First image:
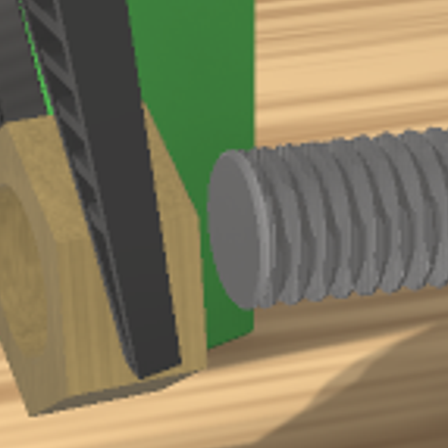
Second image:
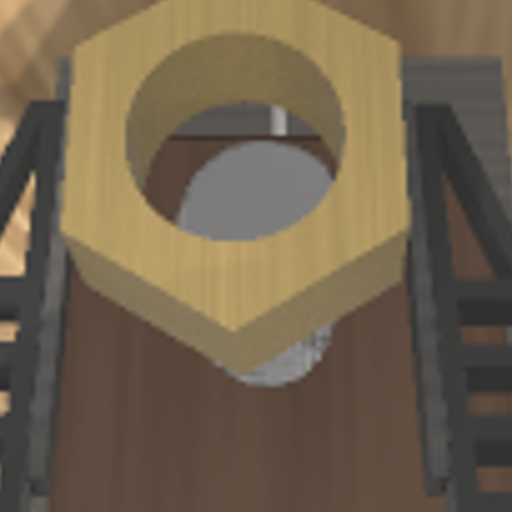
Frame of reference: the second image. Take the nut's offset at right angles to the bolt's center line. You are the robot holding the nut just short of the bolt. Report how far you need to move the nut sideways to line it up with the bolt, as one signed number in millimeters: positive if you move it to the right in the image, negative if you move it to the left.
+1.8 mm
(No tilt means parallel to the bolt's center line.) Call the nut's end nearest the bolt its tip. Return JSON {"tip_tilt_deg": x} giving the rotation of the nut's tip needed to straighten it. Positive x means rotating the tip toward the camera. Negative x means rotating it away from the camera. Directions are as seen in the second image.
{"tip_tilt_deg": -4}
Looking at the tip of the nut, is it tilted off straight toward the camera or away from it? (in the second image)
Toward
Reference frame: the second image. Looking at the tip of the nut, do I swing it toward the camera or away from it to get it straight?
Away
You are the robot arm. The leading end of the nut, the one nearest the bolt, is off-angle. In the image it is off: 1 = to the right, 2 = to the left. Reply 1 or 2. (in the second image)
1
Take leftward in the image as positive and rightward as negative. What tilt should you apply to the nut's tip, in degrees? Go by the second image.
2°
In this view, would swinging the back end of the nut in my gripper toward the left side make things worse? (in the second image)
Yes
